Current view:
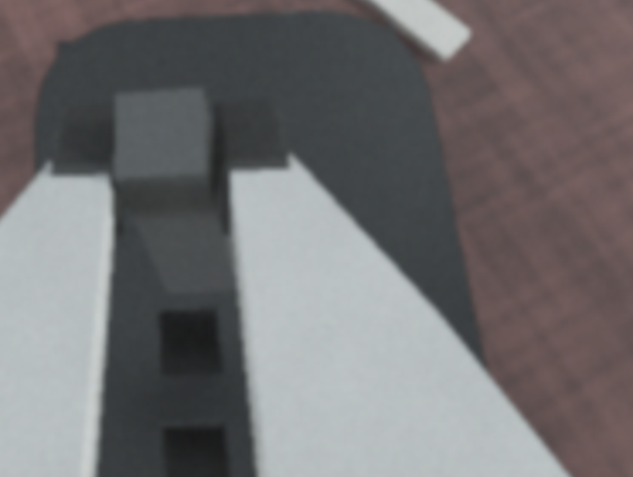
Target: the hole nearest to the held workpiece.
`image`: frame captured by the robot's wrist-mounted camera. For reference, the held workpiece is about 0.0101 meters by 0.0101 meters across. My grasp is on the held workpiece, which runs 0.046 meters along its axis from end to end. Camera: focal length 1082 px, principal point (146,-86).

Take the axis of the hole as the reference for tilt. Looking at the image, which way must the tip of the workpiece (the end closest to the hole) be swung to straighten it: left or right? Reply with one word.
left
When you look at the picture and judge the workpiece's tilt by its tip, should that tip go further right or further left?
The tip should go further left.
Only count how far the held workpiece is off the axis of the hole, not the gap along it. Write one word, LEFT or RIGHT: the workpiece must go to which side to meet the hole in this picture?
LEFT
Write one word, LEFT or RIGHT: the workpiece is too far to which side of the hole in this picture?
RIGHT
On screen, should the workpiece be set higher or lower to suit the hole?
lower
